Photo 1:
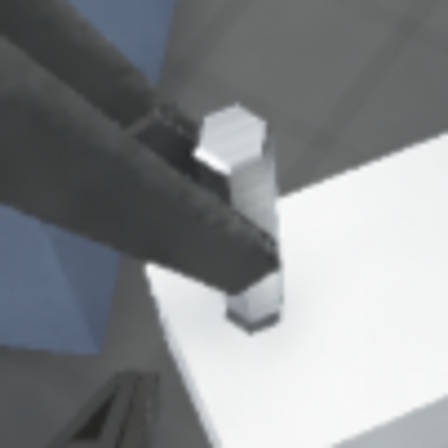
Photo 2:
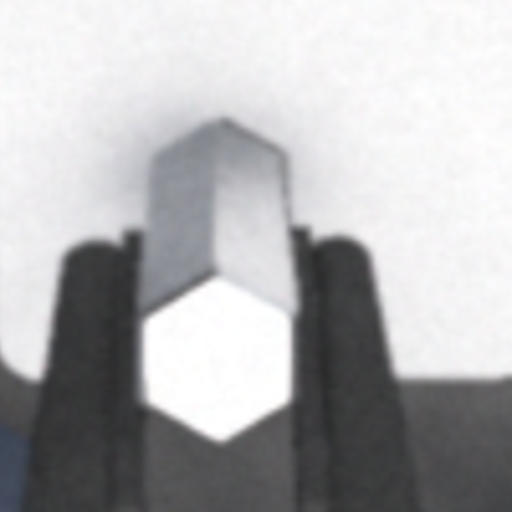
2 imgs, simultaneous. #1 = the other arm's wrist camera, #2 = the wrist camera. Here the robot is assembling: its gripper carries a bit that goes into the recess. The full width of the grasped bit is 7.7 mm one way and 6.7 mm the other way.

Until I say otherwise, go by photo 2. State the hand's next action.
Tilt the bit's rear end 2° left, pivoting on its leading end. Shift the bit 0.5 mm right. Then push it straight in.
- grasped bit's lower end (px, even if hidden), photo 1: [255, 294]
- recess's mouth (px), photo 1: [254, 306]
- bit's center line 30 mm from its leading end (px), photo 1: [236, 163]
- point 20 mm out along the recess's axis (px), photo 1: [242, 222]
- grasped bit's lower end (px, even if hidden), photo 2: [214, 188]
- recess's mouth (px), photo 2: [225, 189]
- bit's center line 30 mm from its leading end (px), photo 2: [217, 330]
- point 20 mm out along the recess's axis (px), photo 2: [213, 270]
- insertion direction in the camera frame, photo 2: [0.04, -0.05, 1.00]
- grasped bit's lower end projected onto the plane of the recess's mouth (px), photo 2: [216, 181]
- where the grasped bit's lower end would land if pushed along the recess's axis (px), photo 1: [256, 301]
